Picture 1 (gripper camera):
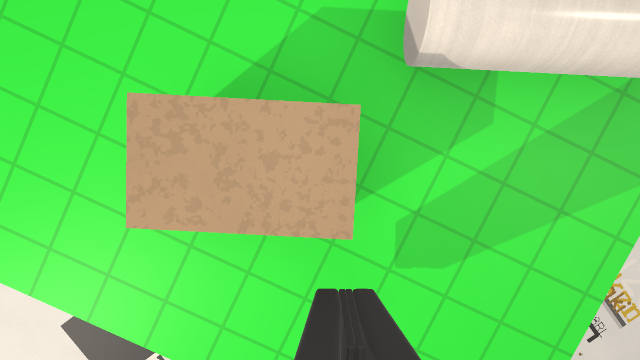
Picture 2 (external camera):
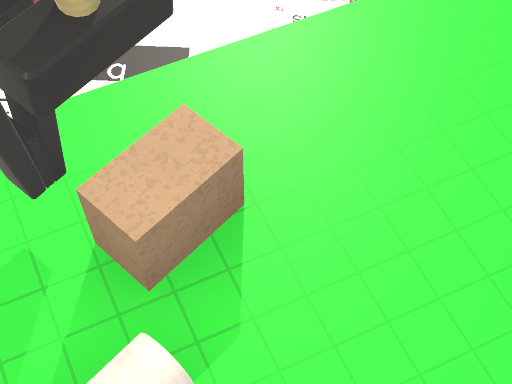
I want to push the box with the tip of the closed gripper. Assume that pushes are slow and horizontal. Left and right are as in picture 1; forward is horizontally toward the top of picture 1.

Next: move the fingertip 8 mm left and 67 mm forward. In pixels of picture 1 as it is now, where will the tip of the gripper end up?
(323, 144)

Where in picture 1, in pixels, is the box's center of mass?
(257, 164)

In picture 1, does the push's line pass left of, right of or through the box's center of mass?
Right of it

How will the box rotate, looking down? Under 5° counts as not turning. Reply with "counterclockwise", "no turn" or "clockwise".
counterclockwise
